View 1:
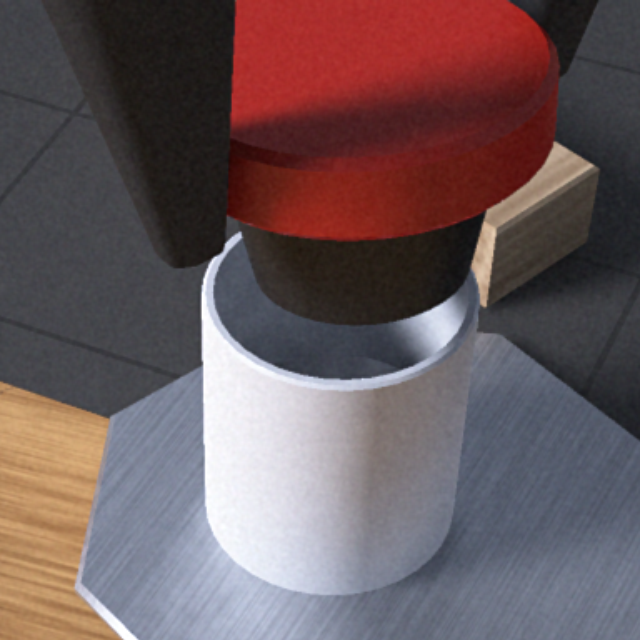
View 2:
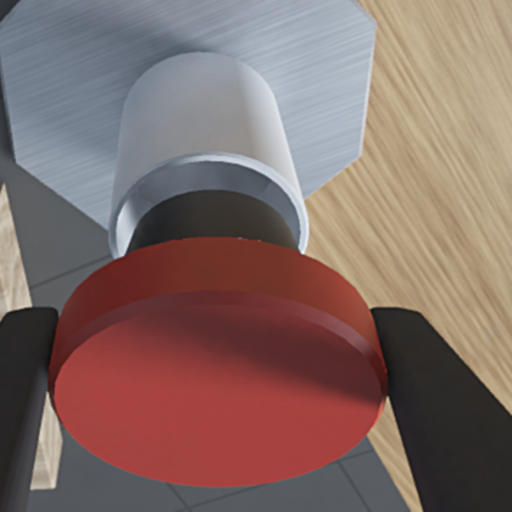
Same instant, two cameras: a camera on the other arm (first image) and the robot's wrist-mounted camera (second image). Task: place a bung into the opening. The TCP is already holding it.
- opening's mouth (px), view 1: (340, 290)
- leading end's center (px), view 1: (361, 262)
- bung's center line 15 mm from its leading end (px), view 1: (359, 140)
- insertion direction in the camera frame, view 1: [0.02, 0.62, 0.78]
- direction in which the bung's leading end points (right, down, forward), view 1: [0.08, 0.71, 0.70]
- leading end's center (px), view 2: (212, 248)
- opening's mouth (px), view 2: (208, 237)
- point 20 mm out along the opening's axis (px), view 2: (215, 337)
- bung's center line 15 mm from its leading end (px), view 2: (214, 338)
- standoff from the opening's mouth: 6.6 mm
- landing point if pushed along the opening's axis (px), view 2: (209, 220)
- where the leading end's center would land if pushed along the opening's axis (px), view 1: (358, 307)
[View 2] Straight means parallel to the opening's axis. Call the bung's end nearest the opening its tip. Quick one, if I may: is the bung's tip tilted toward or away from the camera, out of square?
Toward
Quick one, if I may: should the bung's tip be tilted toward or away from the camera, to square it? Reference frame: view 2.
Away
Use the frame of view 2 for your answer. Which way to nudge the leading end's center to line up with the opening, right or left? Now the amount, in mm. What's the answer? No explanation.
0.4 mm left
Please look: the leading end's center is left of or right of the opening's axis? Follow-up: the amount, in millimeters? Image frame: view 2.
0.4 mm right
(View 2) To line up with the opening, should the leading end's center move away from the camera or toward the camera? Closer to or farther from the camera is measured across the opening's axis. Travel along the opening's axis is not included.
away
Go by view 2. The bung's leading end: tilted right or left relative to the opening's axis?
right
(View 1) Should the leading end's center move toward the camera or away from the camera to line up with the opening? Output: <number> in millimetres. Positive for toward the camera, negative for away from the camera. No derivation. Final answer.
-2.6
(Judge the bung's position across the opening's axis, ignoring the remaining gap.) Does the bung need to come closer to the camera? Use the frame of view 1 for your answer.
No.
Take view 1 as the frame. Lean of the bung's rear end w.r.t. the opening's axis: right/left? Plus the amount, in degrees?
4° left
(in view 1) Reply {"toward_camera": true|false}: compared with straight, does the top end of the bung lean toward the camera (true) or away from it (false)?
{"toward_camera": false}
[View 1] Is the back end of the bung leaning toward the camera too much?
No
